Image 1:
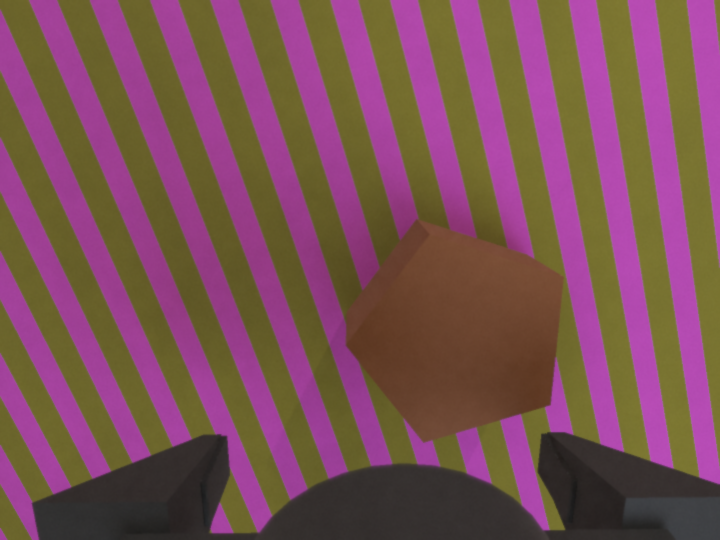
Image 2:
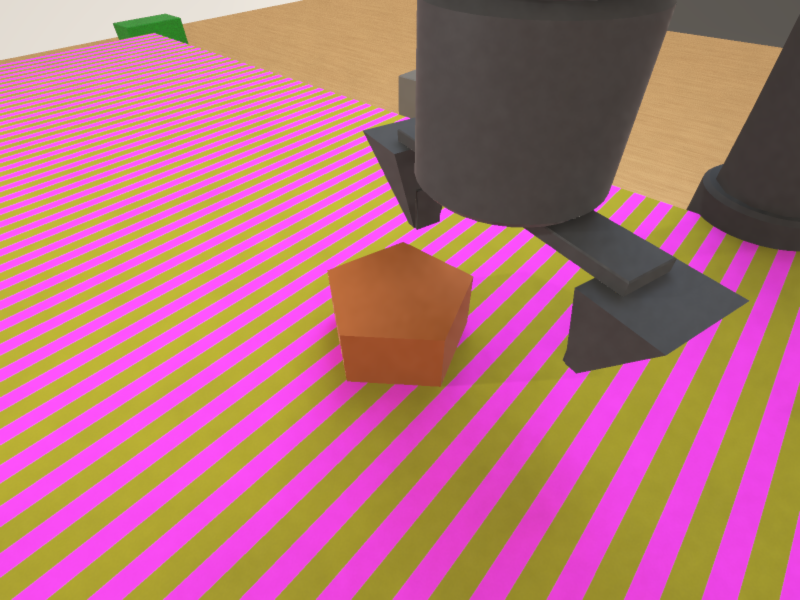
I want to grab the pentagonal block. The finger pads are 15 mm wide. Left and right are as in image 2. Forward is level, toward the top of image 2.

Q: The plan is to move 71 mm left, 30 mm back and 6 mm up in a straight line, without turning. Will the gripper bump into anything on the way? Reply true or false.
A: false
